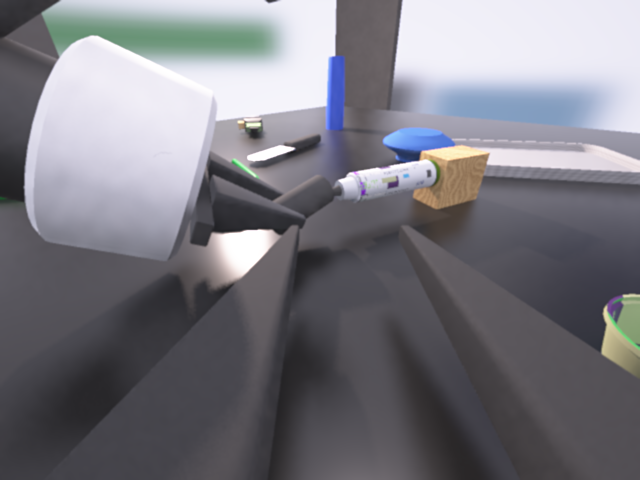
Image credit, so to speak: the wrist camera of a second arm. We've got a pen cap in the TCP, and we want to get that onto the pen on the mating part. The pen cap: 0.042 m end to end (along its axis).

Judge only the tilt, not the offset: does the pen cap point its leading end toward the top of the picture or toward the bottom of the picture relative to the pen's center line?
up
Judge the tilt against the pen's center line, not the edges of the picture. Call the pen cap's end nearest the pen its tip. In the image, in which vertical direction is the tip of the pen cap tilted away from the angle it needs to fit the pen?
Up
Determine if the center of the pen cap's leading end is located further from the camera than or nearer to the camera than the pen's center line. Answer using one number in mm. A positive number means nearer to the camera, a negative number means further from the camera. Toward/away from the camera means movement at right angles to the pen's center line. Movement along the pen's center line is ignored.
-1
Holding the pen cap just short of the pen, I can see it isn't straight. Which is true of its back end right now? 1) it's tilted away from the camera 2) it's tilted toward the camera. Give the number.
2
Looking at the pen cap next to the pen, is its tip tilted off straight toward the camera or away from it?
Its tip is tilted off away from the camera.
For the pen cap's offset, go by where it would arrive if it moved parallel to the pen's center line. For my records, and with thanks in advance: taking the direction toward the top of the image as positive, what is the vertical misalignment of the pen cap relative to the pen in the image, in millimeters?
+3 mm
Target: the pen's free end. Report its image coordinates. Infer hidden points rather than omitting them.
(330, 192)
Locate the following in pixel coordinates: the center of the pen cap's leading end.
(323, 188)
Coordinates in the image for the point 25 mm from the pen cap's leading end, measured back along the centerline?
(294, 207)
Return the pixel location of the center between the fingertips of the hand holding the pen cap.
(296, 211)
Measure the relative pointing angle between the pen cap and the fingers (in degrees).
45°
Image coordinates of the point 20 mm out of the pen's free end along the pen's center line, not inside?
(302, 197)
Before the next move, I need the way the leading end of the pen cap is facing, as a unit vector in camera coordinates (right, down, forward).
[0.72, -0.54, 0.44]
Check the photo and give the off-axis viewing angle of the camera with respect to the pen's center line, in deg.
64°
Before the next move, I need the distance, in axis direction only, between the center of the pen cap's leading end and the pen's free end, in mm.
4 mm
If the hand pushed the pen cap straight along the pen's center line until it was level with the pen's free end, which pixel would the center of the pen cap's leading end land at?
(329, 187)
